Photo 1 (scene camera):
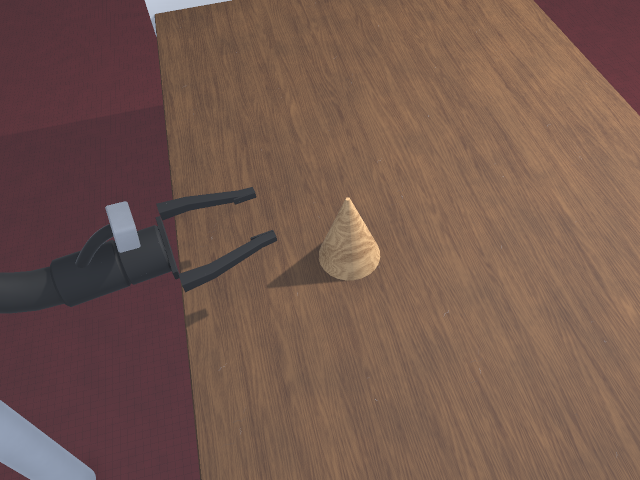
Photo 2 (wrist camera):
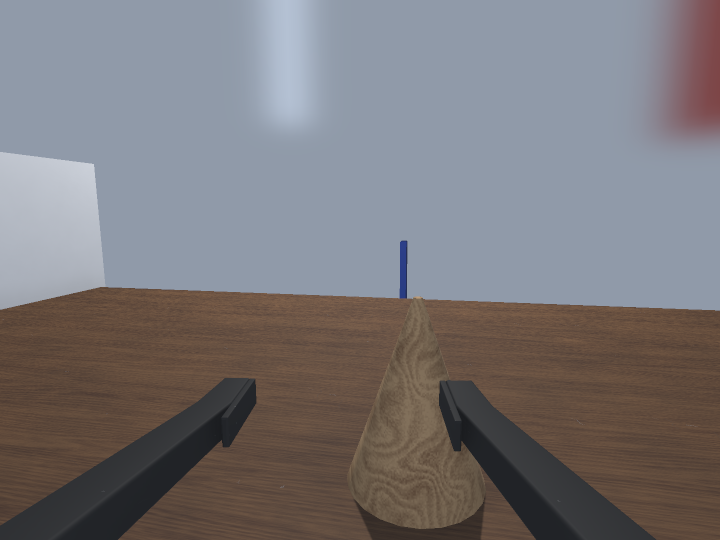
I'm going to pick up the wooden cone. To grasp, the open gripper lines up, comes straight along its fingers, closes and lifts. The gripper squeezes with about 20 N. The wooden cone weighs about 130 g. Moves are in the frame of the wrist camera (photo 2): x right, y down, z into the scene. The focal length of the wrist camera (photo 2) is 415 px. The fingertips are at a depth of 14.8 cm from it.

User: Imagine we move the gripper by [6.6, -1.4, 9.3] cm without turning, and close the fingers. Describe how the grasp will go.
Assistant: A finger hits the wooden cone on the way in.

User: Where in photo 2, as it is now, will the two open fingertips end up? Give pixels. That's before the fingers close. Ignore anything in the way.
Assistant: [408, 320] and [521, 321]
